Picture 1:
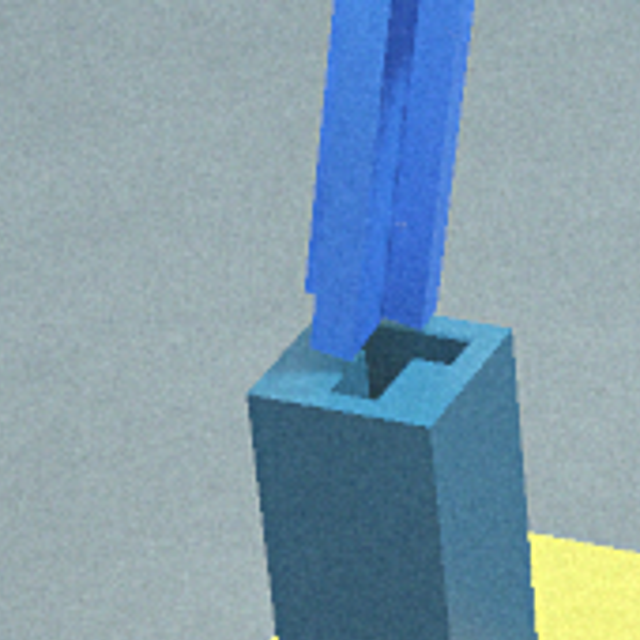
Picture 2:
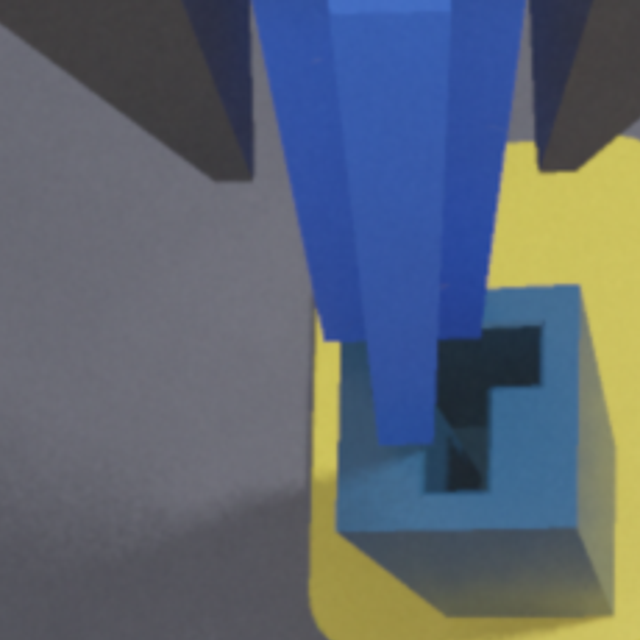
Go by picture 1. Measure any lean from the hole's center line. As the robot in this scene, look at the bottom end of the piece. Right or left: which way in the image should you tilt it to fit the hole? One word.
right

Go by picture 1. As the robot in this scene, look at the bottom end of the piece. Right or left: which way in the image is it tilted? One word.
left

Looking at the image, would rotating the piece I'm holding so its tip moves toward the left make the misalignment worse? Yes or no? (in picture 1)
Yes

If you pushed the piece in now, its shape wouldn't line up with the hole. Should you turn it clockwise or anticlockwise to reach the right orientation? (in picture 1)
Turn it clockwise.

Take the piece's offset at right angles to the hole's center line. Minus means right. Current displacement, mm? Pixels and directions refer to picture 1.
3 mm

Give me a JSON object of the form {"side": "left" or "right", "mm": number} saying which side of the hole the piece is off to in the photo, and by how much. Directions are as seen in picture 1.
{"side": "left", "mm": 3}

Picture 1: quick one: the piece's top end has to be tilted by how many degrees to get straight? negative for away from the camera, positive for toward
-6°

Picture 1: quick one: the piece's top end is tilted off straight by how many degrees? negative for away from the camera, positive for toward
+6°

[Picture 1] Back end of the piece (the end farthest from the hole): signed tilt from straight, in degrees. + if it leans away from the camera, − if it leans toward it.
-6°

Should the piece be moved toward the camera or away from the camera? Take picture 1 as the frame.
toward the camera

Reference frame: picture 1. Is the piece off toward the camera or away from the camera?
away from the camera
